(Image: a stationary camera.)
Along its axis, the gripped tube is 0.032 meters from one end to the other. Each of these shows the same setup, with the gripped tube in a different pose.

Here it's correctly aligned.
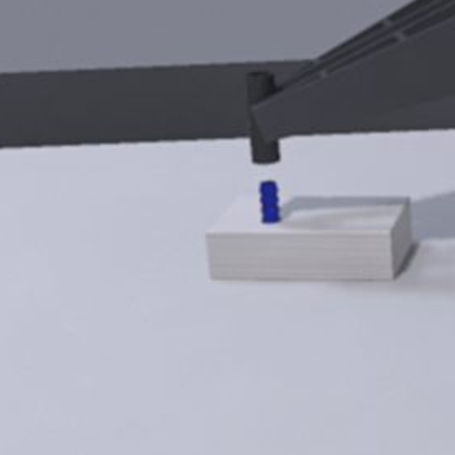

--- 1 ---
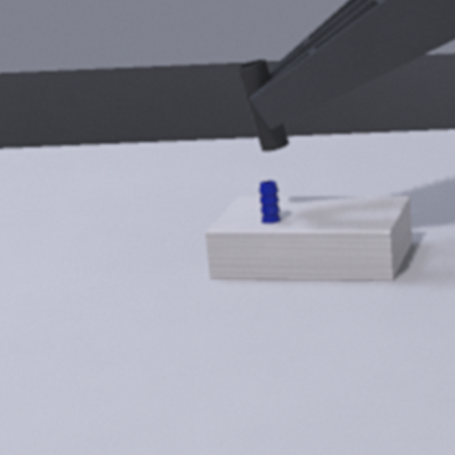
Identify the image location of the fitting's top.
(268, 182)

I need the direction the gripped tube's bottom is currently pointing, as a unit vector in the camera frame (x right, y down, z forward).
[0.24, 0.91, 0.35]

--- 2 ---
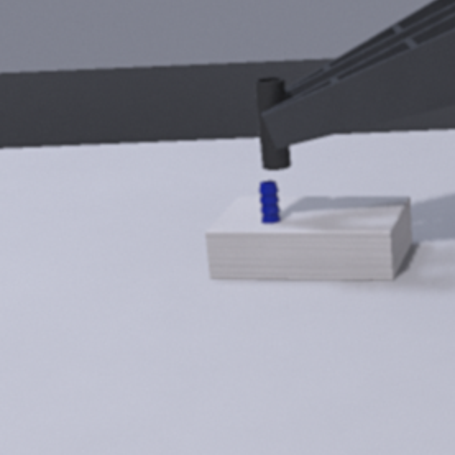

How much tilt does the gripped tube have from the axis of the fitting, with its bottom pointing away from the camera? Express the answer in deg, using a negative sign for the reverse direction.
0

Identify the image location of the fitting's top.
(268, 182)

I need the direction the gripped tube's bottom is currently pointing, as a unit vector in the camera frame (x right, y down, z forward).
[0.05, 0.94, 0.34]

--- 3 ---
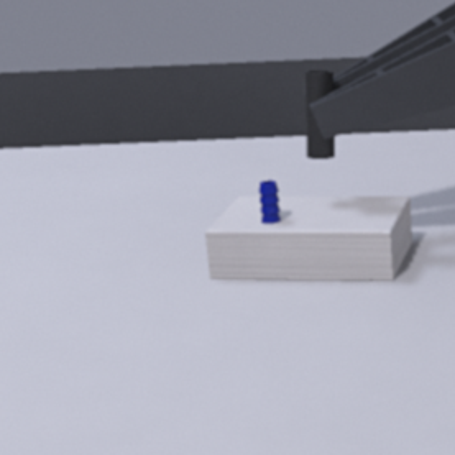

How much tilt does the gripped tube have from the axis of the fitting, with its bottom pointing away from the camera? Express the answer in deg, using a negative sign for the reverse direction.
-5

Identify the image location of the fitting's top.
(268, 182)

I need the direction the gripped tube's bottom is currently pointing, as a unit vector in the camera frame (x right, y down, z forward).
[0.01, 0.97, 0.25]

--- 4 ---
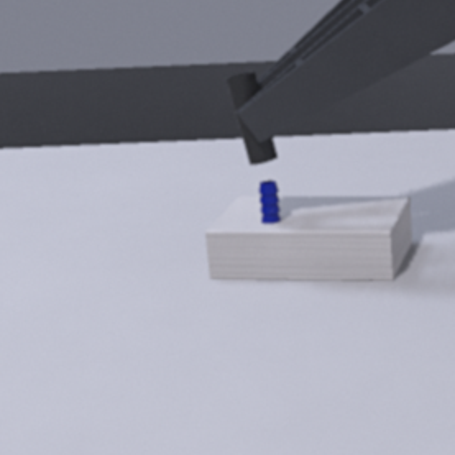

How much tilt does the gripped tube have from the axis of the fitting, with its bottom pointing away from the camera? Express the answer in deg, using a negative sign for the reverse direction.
-7

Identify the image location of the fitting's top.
(268, 182)

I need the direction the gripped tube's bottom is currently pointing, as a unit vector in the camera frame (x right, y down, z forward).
[0.24, 0.94, 0.25]
